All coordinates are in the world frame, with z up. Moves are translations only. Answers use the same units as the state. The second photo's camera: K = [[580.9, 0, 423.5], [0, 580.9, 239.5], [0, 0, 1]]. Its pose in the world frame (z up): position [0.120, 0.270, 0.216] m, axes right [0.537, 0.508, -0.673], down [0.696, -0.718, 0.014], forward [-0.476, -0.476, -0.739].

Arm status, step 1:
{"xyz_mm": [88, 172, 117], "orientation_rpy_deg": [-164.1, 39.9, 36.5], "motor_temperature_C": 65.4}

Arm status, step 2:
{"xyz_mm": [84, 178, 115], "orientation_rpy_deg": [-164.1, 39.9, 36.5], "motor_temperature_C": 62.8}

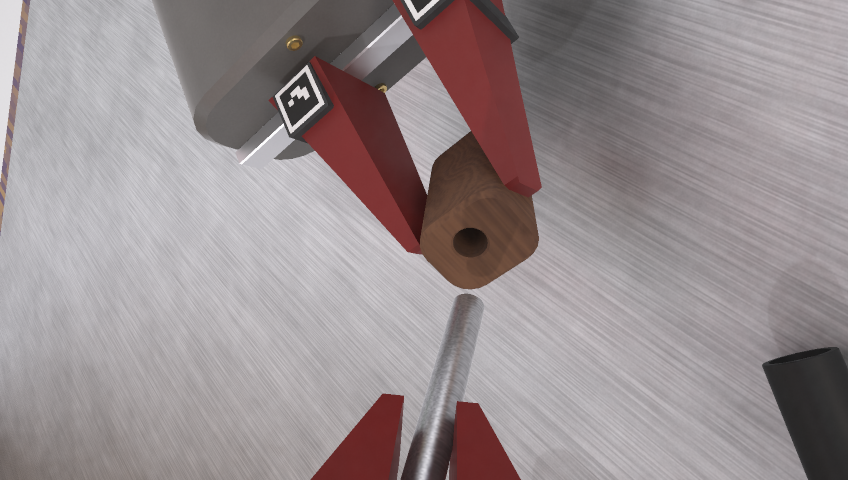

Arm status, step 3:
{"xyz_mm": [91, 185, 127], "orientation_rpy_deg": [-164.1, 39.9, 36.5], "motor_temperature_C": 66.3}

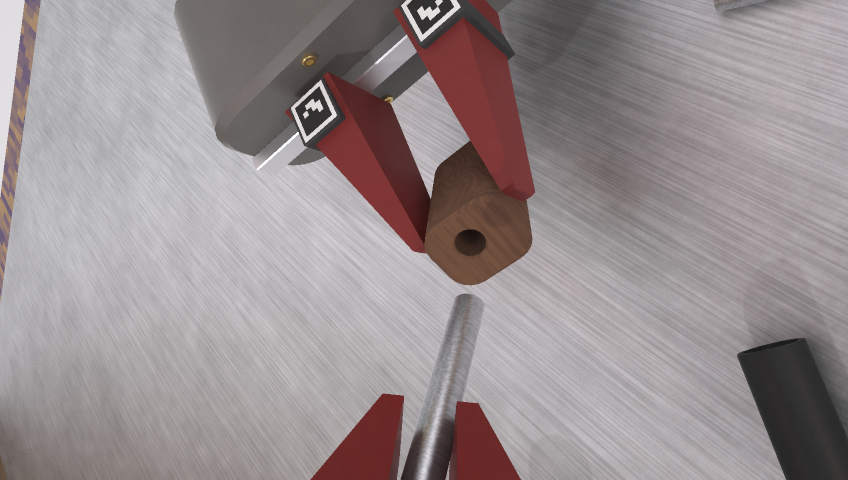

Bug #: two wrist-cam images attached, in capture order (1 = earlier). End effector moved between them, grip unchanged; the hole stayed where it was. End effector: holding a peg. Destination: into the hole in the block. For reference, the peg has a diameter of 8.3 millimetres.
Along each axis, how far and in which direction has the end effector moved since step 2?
[7, 7, 12]

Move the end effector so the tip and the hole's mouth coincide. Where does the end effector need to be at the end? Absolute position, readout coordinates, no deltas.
[72, 188, 111]

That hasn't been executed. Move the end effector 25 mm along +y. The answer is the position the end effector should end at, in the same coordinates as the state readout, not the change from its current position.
[91, 210, 127]
